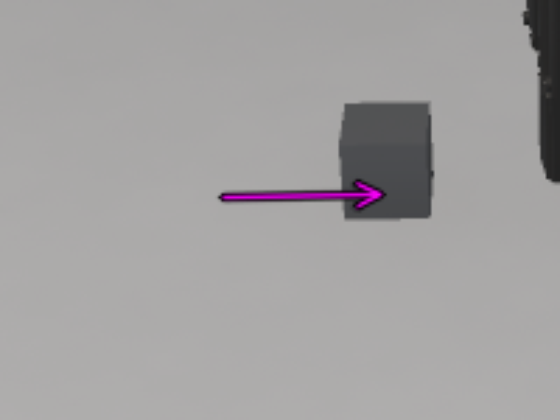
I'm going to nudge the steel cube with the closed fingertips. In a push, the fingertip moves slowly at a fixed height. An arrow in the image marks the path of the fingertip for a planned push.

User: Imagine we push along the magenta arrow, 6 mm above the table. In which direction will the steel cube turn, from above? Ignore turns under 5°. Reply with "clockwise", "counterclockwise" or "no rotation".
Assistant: counterclockwise
